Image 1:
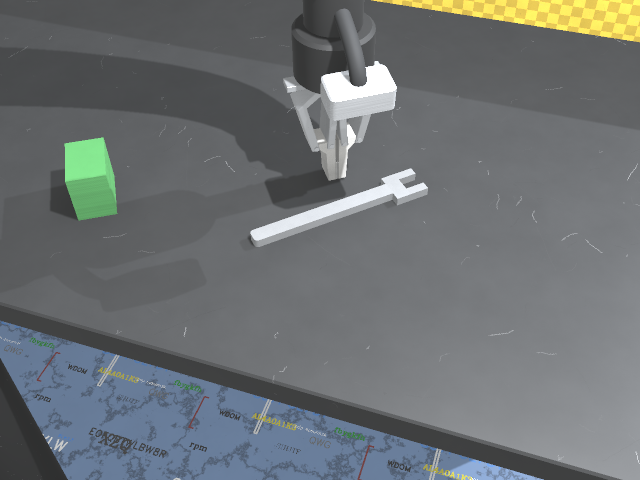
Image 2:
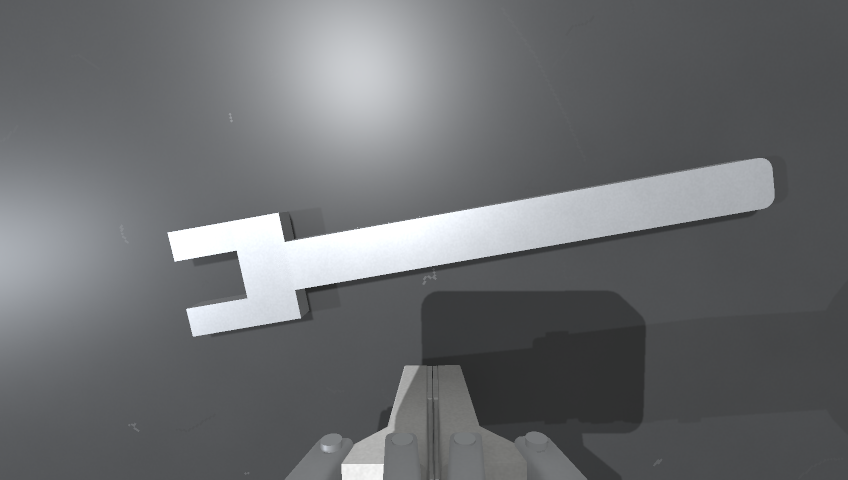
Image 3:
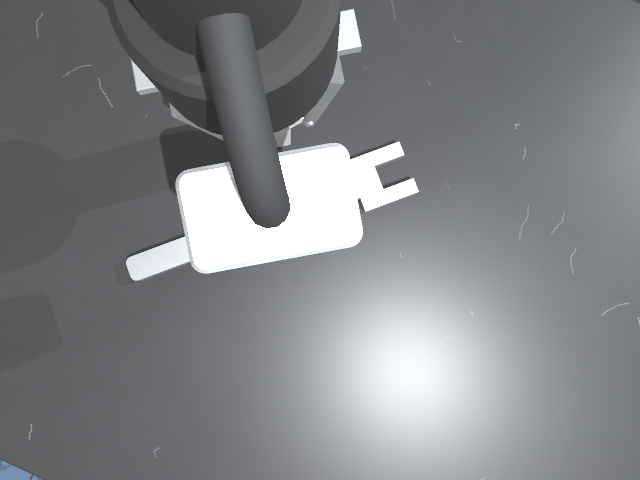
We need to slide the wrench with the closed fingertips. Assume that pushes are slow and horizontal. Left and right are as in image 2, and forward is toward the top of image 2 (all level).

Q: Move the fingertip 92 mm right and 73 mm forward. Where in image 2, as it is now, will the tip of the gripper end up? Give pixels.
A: (738, 171)

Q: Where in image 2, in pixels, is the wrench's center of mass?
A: (442, 237)

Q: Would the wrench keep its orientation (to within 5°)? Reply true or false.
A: false
